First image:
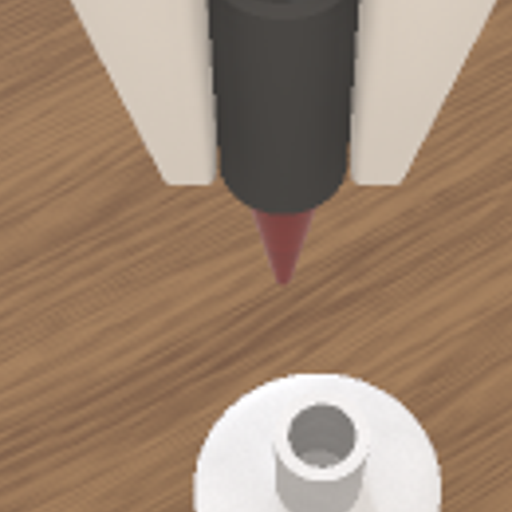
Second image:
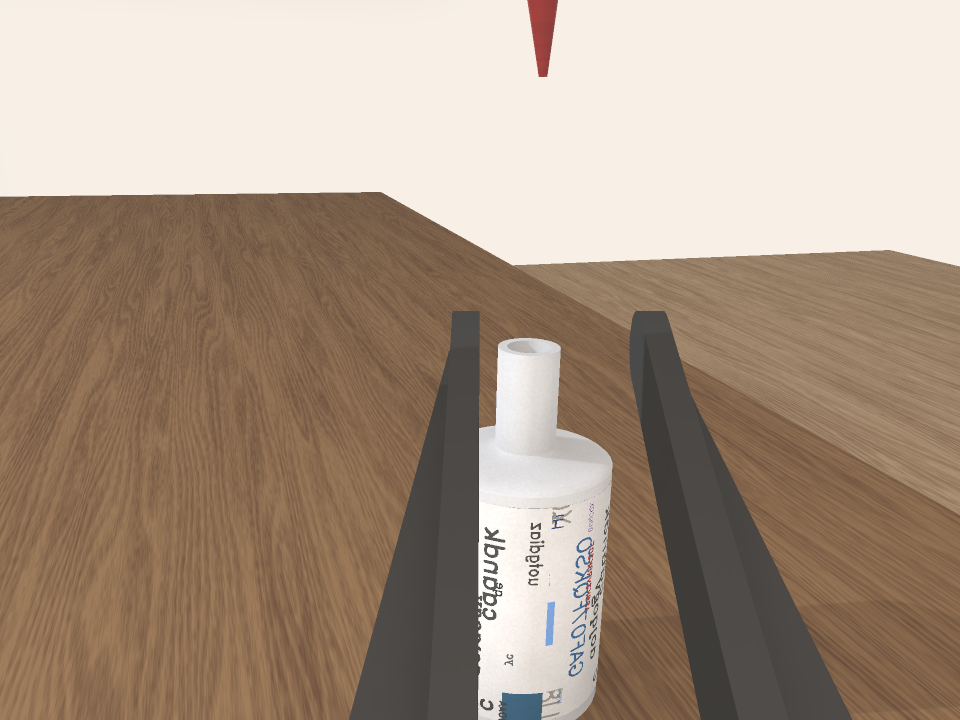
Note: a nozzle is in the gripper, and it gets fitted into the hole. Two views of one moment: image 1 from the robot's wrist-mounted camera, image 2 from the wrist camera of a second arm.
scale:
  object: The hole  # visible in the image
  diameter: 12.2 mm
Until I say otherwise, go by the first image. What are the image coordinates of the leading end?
x=283, y=278
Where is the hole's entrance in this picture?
x=322, y=435
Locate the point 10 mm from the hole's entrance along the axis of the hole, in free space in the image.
x=323, y=417
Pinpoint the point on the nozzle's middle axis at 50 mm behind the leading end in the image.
x=283, y=42
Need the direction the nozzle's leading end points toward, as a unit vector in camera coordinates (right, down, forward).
[0.00, 0.57, 0.82]
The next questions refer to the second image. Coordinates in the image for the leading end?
x=543, y=76
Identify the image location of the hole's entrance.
x=529, y=346
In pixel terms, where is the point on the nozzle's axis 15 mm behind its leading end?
x=542, y=9
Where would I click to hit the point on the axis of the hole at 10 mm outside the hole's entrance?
x=530, y=311
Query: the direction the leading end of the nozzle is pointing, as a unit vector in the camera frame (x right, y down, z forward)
[0.02, 0.96, 0.29]
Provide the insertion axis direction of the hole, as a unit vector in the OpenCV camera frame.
[-0.02, 0.95, 0.30]
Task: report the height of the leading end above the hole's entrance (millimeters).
69.9 mm
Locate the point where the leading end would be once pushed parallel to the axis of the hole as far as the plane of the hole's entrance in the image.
x=531, y=354
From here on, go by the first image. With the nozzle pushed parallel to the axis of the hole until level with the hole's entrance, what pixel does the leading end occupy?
x=283, y=445
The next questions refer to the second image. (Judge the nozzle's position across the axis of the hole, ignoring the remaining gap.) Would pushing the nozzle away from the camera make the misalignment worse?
No
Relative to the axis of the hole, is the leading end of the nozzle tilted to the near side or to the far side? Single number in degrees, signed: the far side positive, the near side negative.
0
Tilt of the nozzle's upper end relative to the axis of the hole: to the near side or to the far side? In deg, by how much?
0 deg
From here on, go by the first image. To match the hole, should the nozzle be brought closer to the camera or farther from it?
Farther
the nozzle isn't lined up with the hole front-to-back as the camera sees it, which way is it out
forward, toward the camera
